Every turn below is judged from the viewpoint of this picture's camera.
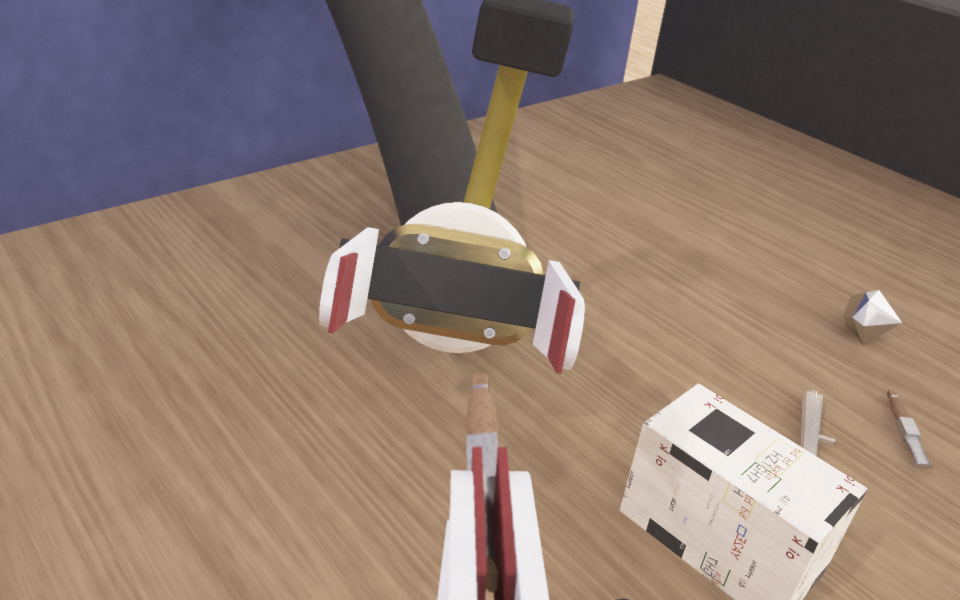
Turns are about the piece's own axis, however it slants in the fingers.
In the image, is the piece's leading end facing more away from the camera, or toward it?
away

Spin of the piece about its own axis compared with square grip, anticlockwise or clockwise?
anticlockwise
